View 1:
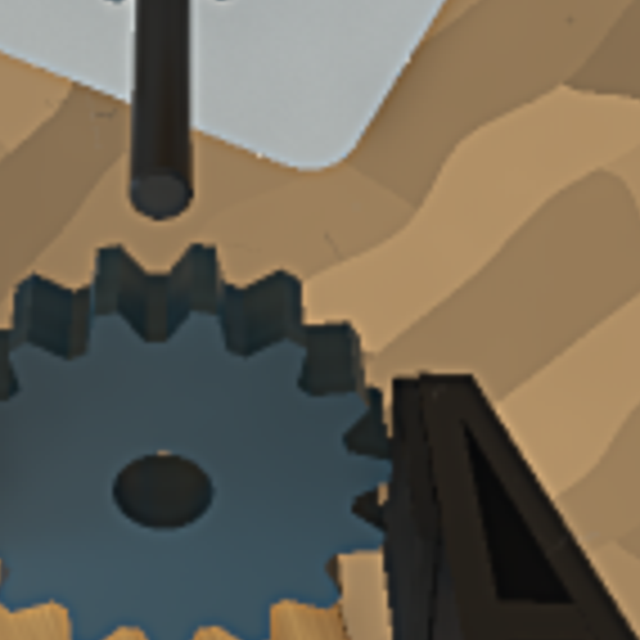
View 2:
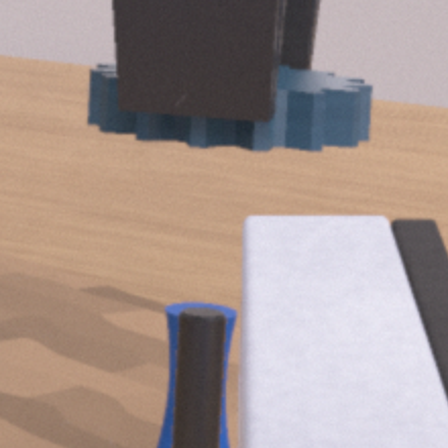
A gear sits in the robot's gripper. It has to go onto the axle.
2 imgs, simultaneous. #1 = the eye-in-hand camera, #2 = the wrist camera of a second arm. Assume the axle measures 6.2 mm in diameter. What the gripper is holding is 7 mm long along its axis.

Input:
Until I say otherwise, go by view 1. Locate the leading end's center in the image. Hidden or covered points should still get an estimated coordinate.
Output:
[163, 417]
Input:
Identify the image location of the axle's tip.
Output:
[160, 197]
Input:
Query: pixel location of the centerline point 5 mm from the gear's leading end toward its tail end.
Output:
[163, 469]
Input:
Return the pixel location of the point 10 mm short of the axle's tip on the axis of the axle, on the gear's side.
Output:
[159, 276]
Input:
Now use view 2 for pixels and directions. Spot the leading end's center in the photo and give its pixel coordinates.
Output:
[227, 130]
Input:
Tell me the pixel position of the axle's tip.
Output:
[202, 311]
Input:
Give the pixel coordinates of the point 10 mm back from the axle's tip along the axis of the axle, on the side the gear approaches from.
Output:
[207, 234]
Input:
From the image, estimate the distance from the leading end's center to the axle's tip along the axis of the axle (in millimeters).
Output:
23.6 mm
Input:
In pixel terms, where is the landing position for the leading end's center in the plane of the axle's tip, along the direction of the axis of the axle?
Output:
[217, 312]
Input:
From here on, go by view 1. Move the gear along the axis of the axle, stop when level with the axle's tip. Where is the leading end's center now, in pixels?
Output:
[165, 213]
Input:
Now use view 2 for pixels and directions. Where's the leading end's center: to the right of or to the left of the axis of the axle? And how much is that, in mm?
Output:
Right, 1.9 mm
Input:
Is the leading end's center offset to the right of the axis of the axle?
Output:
Yes
